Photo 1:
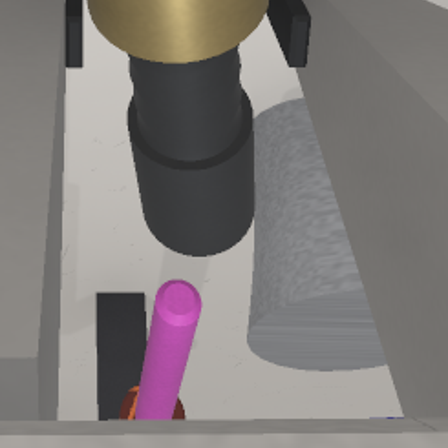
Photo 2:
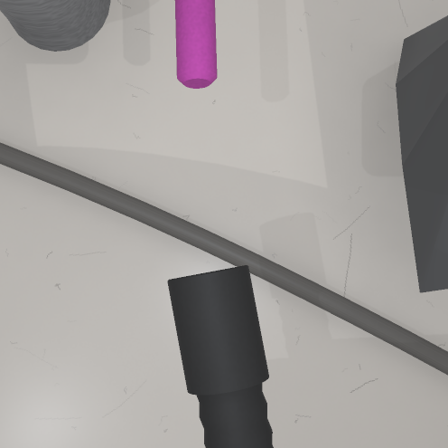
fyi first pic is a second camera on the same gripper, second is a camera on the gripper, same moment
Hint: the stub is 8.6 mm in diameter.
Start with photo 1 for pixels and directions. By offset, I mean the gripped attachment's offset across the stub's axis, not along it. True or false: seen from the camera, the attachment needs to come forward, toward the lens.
False

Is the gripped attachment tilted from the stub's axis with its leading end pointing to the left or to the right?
Right
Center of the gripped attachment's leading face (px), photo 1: x=198, y=204
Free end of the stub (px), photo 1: x=179, y=299
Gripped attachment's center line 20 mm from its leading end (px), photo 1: x=190, y=126
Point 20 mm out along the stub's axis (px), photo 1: x=190, y=249
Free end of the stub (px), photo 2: x=197, y=83
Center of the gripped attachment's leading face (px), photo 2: x=207, y=272
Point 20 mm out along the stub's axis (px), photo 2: x=199, y=176
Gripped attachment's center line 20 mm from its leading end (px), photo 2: x=225, y=369
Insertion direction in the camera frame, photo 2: [-0.03, -1.00, 0.08]
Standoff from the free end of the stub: 40 mm
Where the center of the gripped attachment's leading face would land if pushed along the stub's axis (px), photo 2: x=202, y=79
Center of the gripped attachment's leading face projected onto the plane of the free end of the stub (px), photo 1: x=174, y=313

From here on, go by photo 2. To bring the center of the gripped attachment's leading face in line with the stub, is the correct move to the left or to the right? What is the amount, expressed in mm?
1 mm left

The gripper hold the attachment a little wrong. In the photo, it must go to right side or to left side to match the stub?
Left side
